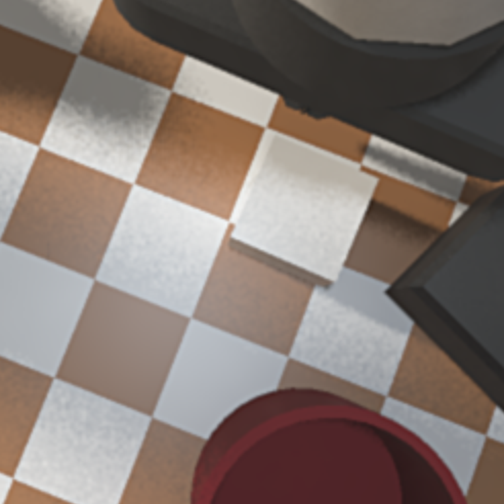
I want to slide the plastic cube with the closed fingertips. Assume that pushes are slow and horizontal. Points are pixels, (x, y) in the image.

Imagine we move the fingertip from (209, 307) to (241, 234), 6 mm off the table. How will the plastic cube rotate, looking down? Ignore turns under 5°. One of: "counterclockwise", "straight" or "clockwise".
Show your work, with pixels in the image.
In the image, it goes mostly up.
The center of mass is at (299, 213). Projected to the push's height, it's at (296, 217).
The push's line passes left of the center of mass.
Pushing up, left of the center of mass, turns it clockwise.
Answer: clockwise
